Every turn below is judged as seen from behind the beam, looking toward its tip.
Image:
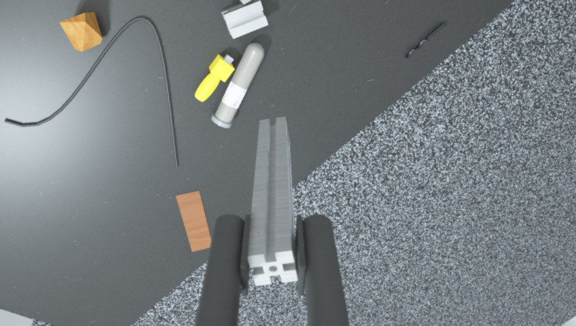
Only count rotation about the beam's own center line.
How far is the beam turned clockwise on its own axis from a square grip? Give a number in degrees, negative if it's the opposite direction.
-10
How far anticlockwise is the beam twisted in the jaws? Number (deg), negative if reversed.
10
